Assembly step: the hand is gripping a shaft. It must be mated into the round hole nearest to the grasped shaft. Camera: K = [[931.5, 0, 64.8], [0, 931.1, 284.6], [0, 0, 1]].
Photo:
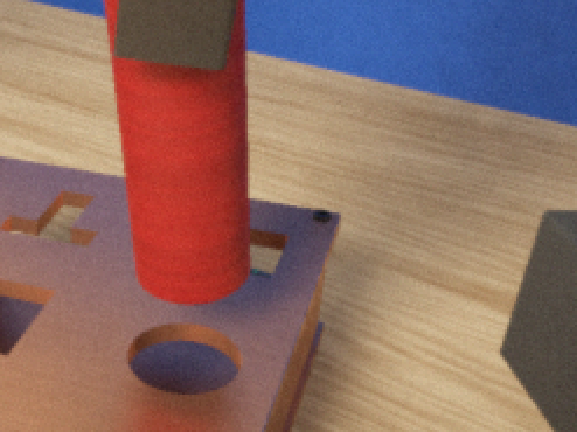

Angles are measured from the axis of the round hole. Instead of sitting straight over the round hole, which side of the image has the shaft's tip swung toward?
Right

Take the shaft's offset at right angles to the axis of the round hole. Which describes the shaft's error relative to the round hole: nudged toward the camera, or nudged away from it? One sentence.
It's nudged away from the camera.

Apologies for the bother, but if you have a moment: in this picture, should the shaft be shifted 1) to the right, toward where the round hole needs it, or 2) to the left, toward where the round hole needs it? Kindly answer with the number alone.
2

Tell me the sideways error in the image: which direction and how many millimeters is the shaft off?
Right, 1.2 mm

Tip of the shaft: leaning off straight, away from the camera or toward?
Away

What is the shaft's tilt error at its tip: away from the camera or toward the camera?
The tip is off by 5° away from the camera.

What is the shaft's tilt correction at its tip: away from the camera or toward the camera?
The tip needs 5° toward the camera.
